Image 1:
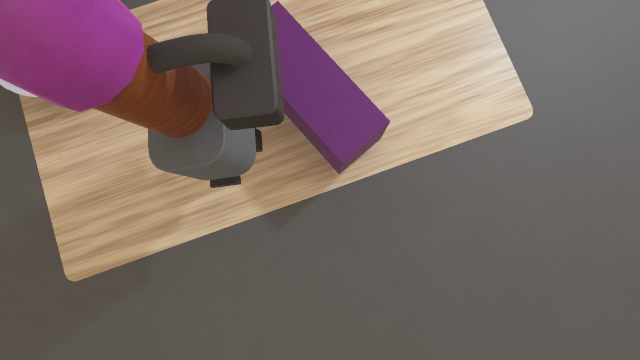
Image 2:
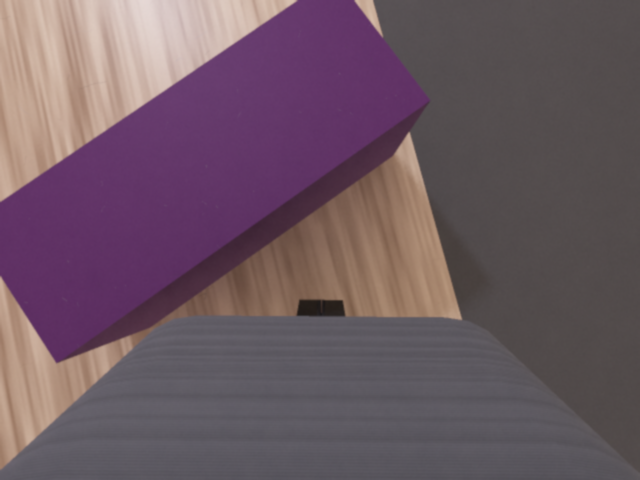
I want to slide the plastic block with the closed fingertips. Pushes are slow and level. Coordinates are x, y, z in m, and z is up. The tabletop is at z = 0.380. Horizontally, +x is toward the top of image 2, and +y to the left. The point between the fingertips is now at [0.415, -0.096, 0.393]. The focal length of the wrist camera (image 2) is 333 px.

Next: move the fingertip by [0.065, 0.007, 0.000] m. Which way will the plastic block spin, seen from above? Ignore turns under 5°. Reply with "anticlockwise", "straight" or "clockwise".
anticlockwise
